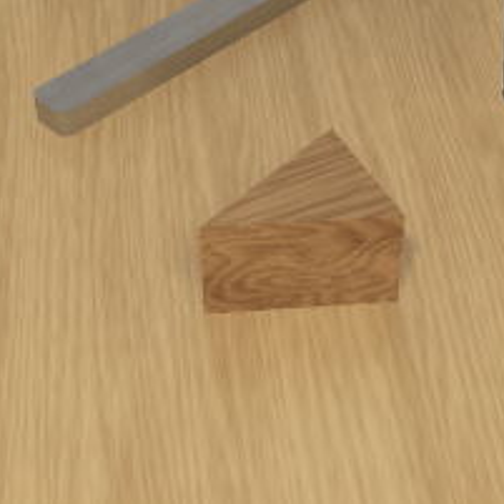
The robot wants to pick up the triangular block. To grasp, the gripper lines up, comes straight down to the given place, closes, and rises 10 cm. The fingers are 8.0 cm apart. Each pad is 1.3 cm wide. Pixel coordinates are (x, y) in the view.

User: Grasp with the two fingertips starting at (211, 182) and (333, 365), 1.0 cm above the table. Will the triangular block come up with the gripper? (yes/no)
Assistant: yes
